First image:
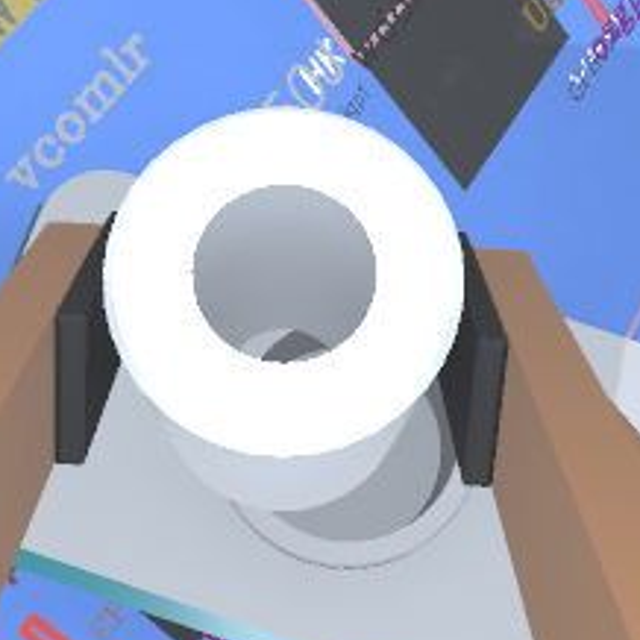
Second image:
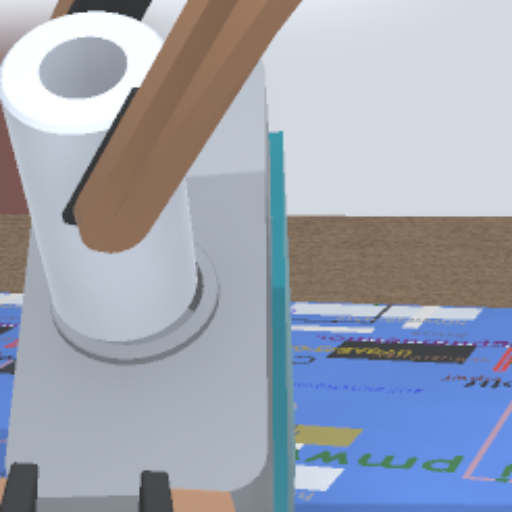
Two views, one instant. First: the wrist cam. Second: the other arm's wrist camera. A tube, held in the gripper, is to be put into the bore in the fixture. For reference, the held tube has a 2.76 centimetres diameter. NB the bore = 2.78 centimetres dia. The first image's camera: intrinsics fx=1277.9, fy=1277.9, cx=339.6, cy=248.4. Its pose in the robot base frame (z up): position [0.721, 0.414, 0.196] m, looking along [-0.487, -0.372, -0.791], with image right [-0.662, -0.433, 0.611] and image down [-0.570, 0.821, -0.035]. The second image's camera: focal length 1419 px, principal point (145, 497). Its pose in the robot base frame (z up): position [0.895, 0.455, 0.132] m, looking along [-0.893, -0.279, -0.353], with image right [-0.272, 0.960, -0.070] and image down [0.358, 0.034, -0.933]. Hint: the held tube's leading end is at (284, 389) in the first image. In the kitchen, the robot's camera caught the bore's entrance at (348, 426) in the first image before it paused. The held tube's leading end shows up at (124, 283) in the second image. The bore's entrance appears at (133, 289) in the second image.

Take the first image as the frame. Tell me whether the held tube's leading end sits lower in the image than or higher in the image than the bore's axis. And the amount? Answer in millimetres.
2.5 mm higher
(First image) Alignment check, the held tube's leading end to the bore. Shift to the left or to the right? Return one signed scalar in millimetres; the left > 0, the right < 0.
-8.1
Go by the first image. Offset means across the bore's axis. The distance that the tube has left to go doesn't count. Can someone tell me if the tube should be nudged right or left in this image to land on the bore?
It should be nudged right.
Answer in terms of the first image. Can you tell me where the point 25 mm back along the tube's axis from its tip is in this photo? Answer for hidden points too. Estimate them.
(284, 344)
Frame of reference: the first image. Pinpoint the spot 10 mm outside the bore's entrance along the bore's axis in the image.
(353, 414)
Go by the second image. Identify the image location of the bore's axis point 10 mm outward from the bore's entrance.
(126, 255)
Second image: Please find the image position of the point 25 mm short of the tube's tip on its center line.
(106, 188)
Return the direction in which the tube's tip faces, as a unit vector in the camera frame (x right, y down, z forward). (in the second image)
[0.11, 0.52, 0.84]
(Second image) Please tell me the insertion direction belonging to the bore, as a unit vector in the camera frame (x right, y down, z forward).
[0.12, 0.53, 0.84]
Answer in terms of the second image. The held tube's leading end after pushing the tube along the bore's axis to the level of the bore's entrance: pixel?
(131, 323)
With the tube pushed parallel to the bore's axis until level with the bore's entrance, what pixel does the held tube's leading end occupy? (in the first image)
(283, 405)
